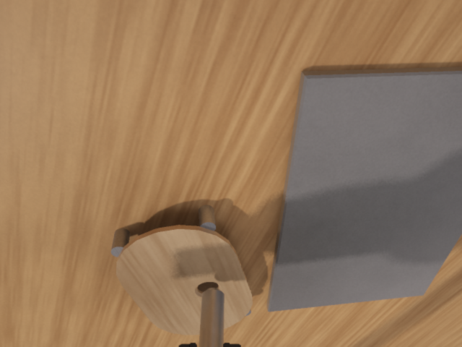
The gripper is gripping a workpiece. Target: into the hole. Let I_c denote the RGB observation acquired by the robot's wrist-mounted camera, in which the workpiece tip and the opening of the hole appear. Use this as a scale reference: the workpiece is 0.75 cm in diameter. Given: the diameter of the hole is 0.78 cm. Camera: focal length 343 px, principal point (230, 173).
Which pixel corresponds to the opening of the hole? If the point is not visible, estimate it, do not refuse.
(208, 289)

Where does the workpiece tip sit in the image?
(213, 291)

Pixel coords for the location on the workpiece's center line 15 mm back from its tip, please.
(211, 338)

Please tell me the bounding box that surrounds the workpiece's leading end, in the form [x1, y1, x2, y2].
[206, 287, 220, 294]

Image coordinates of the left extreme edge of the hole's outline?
(197, 291)

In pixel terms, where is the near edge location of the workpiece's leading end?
(213, 287)

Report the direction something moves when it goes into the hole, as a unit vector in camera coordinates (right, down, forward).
[-0.13, -0.61, 0.79]

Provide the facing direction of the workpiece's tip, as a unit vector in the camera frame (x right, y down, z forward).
[0.00, -0.71, 0.71]

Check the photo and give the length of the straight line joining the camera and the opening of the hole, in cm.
12.9 cm

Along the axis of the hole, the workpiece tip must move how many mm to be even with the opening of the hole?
5 mm

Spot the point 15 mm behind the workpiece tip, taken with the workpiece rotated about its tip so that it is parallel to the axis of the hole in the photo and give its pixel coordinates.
(217, 335)

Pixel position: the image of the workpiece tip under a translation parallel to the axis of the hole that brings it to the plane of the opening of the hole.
(212, 278)

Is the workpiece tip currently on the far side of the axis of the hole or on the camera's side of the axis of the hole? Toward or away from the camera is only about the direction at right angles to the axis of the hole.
camera's side

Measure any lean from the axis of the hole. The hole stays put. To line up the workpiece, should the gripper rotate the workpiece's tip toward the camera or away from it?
Rotate the tip 7° away from the camera.

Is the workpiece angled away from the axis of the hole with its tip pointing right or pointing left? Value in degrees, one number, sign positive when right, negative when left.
7
